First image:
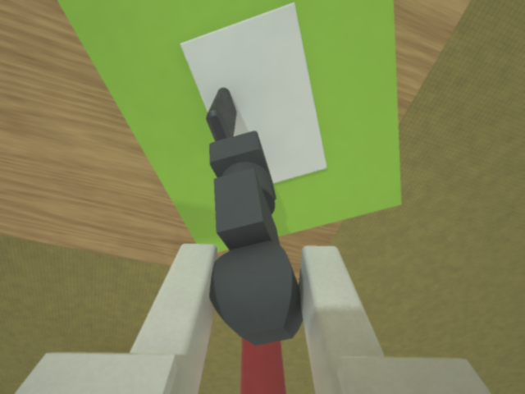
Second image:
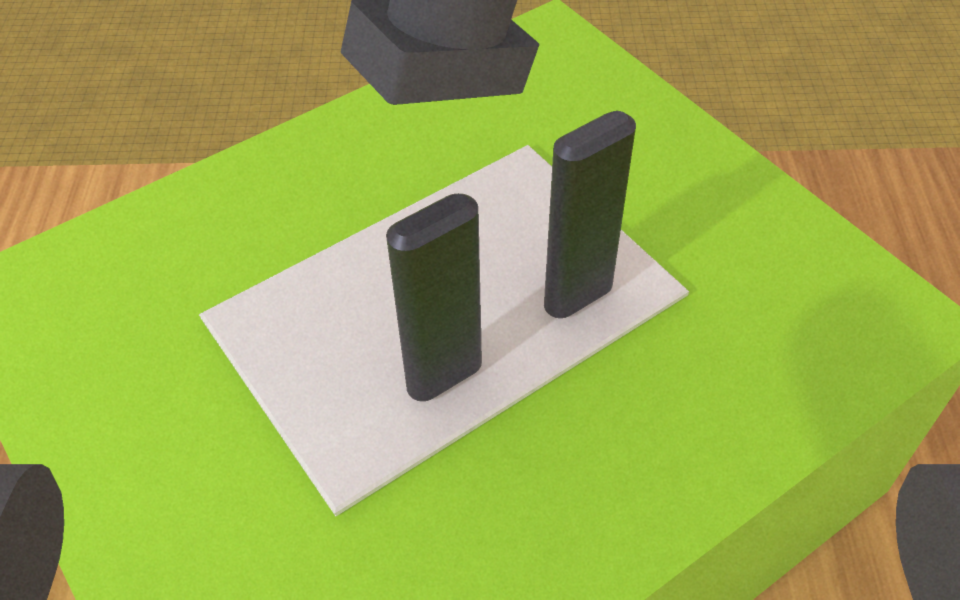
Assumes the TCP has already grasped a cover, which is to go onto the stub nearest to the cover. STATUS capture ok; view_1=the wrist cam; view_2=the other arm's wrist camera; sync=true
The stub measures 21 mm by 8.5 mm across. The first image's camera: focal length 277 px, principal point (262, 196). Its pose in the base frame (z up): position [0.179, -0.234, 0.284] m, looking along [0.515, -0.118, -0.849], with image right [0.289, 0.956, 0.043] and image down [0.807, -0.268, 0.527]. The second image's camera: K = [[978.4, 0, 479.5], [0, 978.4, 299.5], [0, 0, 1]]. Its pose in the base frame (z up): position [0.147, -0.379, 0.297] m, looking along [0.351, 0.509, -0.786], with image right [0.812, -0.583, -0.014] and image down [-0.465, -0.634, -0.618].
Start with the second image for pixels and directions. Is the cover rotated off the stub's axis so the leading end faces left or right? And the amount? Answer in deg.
left, 17.9 degrees
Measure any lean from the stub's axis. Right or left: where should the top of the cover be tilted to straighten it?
left
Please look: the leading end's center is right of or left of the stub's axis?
right
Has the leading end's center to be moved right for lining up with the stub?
no
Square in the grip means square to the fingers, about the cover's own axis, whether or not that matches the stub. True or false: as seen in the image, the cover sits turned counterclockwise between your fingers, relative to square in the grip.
True
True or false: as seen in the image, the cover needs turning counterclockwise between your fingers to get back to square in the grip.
False
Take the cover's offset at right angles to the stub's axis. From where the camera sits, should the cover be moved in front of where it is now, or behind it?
in front
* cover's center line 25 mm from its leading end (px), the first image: (250, 213)
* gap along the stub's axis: 0.0253 m
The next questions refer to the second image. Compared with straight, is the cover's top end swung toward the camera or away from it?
The top end is swung away from the camera.
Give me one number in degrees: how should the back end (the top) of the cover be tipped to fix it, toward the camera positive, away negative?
+11.1°
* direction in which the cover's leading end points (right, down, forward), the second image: [-0.28, 0.74, 0.61]
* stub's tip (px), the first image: (219, 132)
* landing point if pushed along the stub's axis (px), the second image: (439, 169)
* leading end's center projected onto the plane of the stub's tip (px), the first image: (244, 142)
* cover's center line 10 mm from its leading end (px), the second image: (447, 25)
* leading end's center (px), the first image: (243, 164)
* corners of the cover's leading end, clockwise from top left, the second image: (337, 51), (471, 44), (525, 94), (389, 106)
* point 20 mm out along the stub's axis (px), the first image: (215, 148)
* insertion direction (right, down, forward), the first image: [-0.04, -0.53, 0.85]
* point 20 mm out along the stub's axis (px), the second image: (426, 141)
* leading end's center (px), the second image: (433, 73)
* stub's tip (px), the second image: (432, 214)
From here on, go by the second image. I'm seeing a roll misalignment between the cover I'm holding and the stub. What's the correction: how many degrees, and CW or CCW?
2.0° CCW
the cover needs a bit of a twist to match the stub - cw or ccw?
ccw
